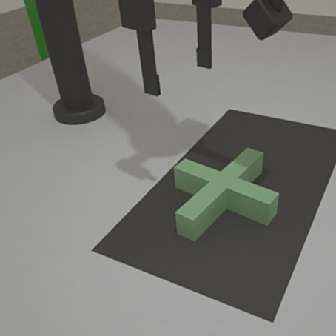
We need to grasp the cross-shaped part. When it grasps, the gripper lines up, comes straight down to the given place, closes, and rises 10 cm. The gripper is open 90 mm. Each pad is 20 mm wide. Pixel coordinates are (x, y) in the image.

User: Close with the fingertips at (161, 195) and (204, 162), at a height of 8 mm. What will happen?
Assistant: It's held firmly, and lifts cleanly.
